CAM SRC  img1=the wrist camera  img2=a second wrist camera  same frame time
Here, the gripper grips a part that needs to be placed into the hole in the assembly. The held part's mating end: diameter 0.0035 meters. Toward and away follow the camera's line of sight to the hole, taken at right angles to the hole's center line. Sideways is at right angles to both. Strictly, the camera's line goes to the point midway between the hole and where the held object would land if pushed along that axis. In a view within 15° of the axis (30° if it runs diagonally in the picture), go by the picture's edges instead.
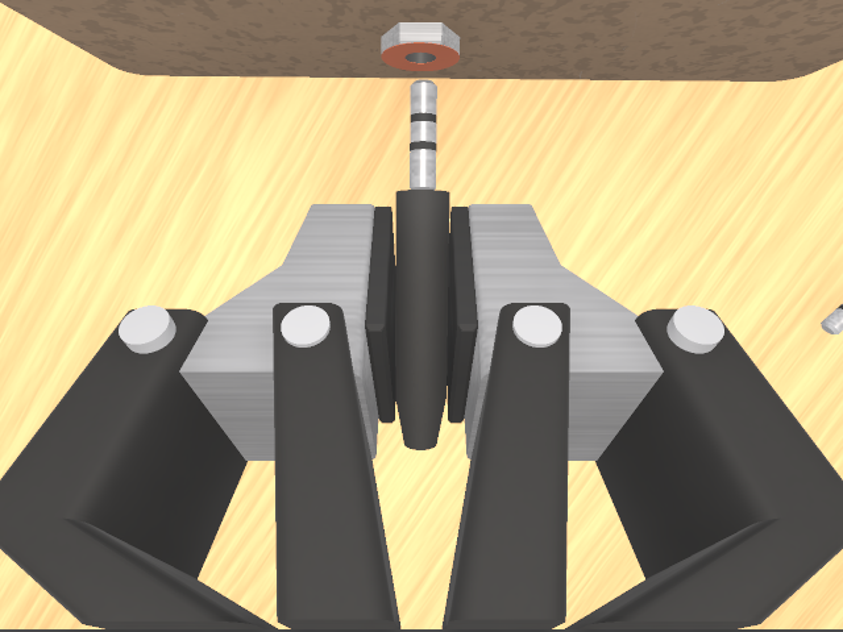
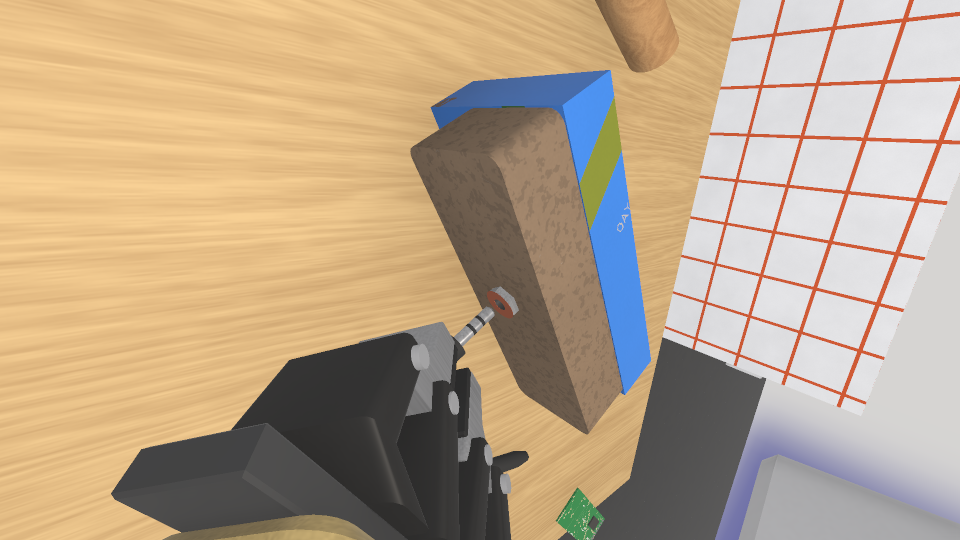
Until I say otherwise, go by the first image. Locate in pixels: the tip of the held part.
(423, 82)
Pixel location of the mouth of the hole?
(420, 57)
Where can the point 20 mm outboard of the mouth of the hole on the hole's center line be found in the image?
(419, 217)
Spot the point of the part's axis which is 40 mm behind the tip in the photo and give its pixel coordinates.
(421, 380)
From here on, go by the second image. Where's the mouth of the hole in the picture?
(499, 304)
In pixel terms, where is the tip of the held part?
(491, 310)
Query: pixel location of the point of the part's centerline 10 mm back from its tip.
(466, 333)
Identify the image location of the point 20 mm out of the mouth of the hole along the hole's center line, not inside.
(448, 353)
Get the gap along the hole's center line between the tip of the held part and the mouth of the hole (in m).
0.0026 m
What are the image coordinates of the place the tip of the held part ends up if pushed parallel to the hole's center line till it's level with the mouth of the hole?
(497, 304)
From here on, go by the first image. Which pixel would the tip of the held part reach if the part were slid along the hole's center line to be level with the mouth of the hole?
(423, 61)
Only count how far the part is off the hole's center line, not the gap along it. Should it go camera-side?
Yes.
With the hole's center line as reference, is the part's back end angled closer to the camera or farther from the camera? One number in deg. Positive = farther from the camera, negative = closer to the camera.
0.0
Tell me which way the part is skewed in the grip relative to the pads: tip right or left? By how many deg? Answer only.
right, 0.5 degrees
